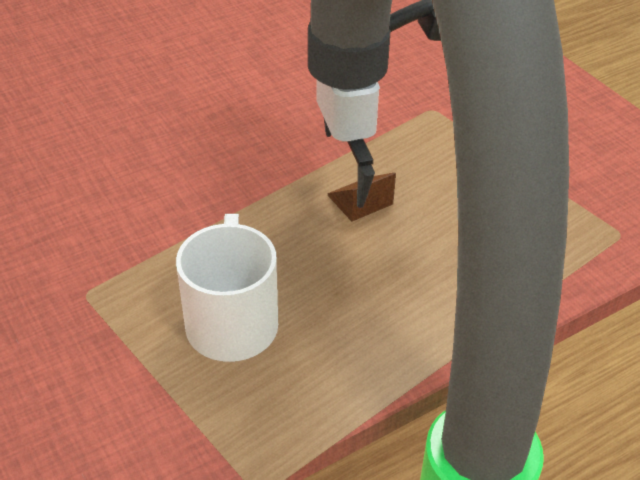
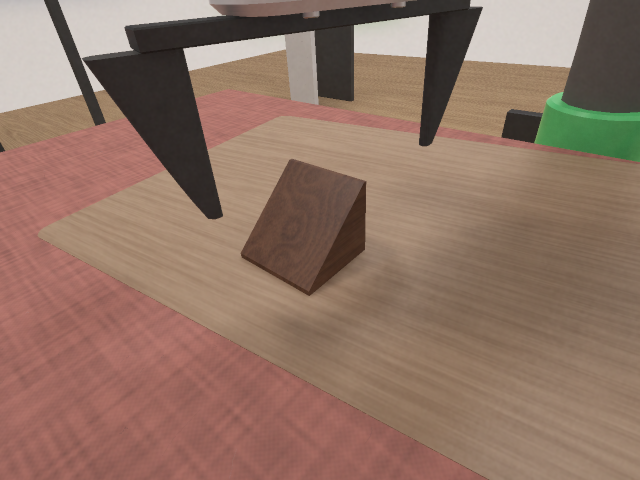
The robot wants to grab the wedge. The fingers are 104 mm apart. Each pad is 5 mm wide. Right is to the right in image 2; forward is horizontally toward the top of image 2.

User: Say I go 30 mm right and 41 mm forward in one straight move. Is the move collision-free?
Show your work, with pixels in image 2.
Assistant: Path of the gripper's tip: [335, 175] to [390, 138]
Height above the table: 52 mm to 52 mm
Nothing is in the way.
Answer: Yes
